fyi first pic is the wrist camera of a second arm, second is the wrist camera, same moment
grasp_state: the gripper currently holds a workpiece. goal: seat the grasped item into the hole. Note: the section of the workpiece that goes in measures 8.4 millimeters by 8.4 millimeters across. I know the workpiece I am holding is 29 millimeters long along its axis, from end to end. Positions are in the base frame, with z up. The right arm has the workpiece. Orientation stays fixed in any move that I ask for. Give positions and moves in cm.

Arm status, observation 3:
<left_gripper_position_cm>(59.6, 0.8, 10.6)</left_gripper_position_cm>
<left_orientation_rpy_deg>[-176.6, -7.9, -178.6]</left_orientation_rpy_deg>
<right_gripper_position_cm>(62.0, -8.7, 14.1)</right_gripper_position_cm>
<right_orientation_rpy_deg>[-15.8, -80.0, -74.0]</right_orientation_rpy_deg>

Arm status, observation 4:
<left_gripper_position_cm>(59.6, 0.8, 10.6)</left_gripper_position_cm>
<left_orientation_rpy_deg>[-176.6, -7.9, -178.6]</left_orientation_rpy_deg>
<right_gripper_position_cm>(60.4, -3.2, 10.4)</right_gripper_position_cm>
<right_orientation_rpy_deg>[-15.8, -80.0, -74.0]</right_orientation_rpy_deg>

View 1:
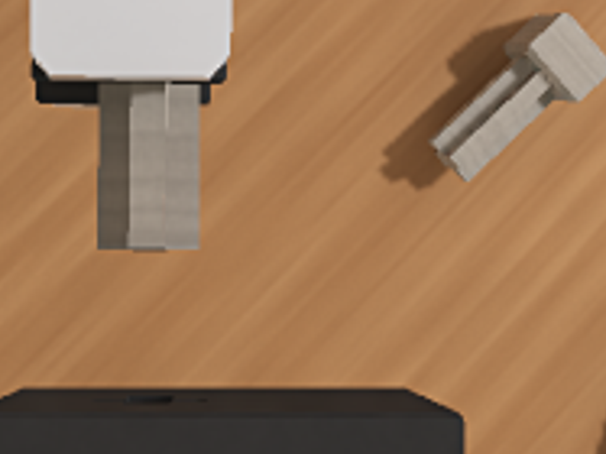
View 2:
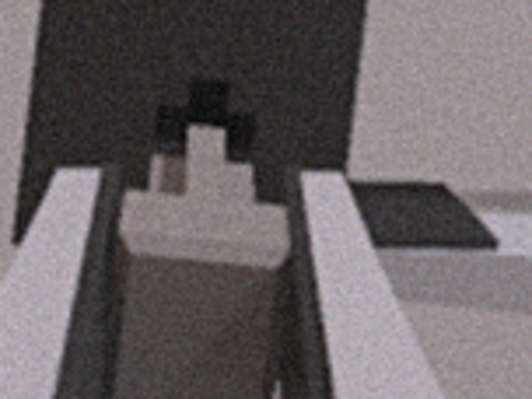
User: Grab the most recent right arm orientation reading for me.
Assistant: [-15.8, -80.0, -74.0]
